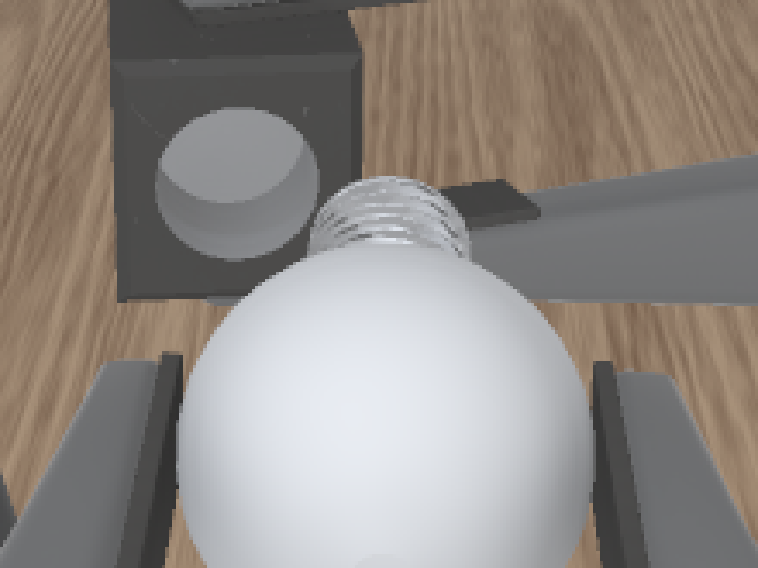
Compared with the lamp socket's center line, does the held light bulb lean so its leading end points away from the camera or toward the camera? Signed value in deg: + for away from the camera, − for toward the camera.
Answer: -2
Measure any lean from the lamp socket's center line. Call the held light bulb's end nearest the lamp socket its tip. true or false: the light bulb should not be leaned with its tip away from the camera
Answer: false
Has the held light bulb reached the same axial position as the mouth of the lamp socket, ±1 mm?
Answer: no
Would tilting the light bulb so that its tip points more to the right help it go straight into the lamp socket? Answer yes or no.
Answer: no
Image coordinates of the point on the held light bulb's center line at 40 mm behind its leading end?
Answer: [383, 523]
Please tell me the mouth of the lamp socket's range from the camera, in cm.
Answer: 19.5 cm
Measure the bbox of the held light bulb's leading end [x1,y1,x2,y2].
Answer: [310, 174, 467, 313]
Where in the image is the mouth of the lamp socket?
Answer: [237, 184]
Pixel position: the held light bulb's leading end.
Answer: [388, 244]
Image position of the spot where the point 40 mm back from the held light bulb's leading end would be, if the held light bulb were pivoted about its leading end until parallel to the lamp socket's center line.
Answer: [468, 486]
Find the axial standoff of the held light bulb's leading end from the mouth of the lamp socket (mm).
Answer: 19.7 mm
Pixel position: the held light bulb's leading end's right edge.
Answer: [466, 230]
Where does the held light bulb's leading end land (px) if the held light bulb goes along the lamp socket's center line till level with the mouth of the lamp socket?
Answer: [360, 160]
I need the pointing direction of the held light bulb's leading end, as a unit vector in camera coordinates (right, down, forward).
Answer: [0.03, -0.37, 0.93]
